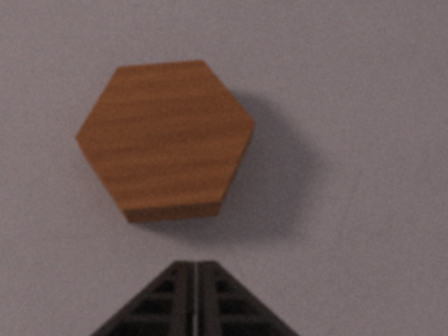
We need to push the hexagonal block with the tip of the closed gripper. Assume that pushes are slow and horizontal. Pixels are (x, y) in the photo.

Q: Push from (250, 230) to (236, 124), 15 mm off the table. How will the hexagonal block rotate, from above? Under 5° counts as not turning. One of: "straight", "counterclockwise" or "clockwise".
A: counterclockwise

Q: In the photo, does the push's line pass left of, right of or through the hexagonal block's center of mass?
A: Right of it

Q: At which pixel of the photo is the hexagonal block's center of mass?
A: (166, 139)
